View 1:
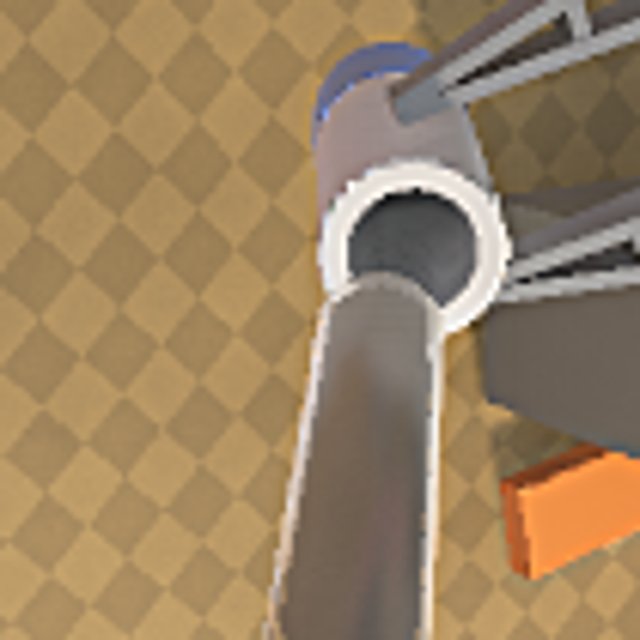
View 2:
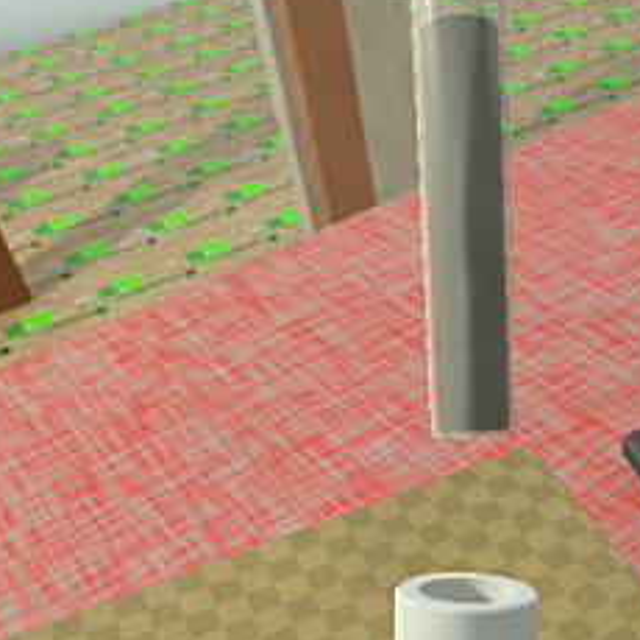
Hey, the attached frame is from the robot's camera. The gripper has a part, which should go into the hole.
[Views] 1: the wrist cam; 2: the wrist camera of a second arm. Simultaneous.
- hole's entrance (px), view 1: (412, 252)
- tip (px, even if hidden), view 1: (380, 326)
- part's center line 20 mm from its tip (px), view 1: (370, 425)
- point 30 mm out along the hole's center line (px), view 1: (429, 351)
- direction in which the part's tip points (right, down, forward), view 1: [0.08, -0.51, 0.86]
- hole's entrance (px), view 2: (467, 589)
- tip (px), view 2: (474, 437)
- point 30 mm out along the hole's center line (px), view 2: (475, 363)
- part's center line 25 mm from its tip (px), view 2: (467, 243)
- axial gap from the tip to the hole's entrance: 20.2 mm
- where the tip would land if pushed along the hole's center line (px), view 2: (469, 582)
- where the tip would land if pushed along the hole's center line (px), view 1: (374, 262)
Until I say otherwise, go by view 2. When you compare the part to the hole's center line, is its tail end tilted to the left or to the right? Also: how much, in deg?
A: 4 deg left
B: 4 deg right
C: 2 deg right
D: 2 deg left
A
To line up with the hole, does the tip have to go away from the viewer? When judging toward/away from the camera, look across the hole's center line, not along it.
no
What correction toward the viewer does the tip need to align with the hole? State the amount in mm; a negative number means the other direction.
4.0
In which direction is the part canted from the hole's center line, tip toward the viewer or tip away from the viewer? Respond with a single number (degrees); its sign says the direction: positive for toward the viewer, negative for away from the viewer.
6
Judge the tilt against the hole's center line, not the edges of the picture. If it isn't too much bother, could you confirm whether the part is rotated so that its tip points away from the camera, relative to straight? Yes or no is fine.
No
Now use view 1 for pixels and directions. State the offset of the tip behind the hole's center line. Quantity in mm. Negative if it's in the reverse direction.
0.4
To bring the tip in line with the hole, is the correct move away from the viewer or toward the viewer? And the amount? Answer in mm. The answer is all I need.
0.4 mm toward
